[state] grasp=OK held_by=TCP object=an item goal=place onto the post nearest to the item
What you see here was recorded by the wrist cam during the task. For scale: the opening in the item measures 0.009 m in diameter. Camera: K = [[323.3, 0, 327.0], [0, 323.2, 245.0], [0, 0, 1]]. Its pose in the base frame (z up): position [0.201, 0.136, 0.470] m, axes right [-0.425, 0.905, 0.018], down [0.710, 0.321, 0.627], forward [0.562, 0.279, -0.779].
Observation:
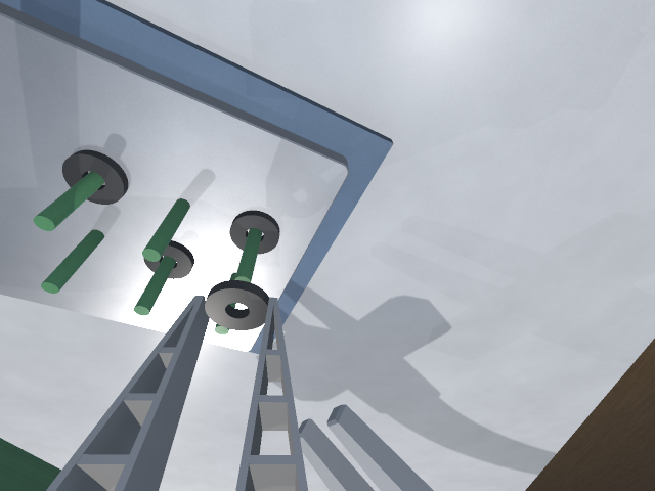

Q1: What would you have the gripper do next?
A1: It's lined up and straight, so slide it straight on.
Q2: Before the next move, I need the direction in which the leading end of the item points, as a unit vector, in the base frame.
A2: [0.00, 0.01, -1.00]
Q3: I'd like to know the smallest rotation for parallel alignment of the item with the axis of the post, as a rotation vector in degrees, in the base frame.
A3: [0, 0, 0]
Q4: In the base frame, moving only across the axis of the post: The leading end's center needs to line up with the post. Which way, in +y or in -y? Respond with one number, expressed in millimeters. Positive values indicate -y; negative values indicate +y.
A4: 0.8
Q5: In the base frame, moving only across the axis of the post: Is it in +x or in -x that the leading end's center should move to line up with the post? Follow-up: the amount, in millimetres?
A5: +x, 0.6 mm
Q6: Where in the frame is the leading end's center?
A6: (239, 301)
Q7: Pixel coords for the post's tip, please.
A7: (242, 282)
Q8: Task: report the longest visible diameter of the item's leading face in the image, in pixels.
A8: 63 px
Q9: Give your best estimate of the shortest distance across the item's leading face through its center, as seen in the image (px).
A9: 41 px
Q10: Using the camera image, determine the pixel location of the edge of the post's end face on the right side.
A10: (250, 283)
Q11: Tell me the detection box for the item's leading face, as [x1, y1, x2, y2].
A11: [208, 279, 270, 321]
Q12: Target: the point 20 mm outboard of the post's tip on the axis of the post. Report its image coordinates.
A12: (232, 321)
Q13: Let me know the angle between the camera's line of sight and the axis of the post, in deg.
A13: 47°
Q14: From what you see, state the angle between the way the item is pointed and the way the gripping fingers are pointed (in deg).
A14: 1°
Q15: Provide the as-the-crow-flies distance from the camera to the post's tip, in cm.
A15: 13.8 cm
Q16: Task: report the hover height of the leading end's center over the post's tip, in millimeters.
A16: 10.7 mm
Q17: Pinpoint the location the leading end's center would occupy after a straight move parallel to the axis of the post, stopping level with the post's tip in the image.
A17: (244, 281)
